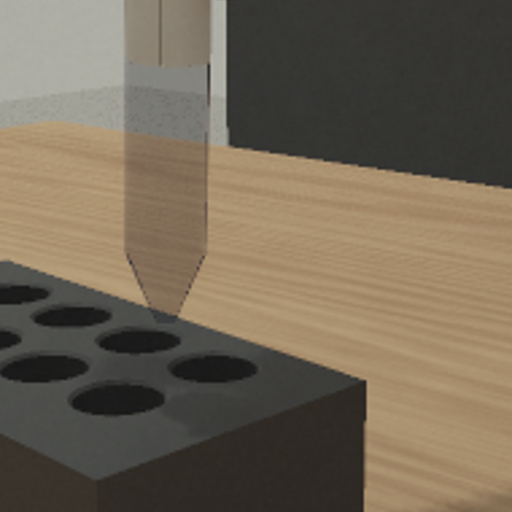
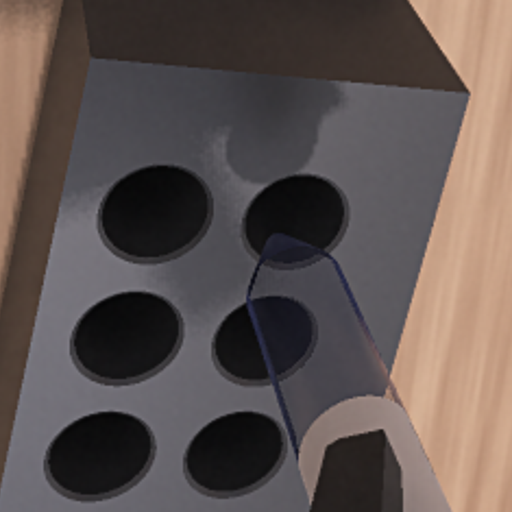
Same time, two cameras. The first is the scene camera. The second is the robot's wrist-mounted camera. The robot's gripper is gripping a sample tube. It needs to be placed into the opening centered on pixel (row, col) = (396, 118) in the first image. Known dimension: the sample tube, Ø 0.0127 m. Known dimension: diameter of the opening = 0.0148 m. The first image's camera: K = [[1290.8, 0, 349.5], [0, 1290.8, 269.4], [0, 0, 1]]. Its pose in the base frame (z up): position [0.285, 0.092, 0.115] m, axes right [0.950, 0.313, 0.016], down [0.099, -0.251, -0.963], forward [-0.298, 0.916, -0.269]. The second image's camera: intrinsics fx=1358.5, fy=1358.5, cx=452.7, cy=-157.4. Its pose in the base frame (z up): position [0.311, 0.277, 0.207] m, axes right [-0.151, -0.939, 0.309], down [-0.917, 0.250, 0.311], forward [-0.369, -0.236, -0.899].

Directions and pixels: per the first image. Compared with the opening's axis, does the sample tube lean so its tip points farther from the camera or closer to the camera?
Farther
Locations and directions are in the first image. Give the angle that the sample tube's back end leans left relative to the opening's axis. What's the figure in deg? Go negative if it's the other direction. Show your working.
Tip at [165, 320]
30 mm back along its center line: [167, 134]
If it were straight, that would be at [160, 133]
The difference has a component of 6.0 px right
At about 6.62 px/mm, that's 6.0 / 6.62 = 0.9 mm
Its back end leans asin(0.9 / 30) = 2° that way, so its tip points left
Answer: -2
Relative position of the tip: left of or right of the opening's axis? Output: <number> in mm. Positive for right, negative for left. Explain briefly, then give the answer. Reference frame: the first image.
Tip at [165, 320], opening at [118, 396]
Gap along the axis ≈ 12.5 mm
Pushed straight in, it lands at [167, 393]
Its miss has a component of 48.4 px right
Scale that way ≈ 6.29 px/mm
Offset = 48.4 / 6.29 = 7.7 mm
Answer: +7.7
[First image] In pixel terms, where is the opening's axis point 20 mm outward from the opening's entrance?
[114, 276]
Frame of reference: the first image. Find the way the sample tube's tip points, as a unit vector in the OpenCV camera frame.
[-0.05, 0.95, 0.30]
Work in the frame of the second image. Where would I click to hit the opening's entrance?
[295, 222]
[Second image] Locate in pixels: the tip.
[277, 243]
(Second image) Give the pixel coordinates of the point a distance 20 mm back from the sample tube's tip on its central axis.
[311, 330]
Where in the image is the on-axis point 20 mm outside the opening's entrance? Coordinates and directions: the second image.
[326, 307]
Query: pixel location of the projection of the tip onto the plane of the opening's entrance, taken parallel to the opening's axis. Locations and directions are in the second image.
[260, 193]
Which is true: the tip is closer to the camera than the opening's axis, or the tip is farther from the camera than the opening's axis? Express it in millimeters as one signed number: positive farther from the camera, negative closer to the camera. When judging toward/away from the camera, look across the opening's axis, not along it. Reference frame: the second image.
-6.9
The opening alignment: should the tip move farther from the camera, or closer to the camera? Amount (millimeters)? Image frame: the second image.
6.9 mm farther
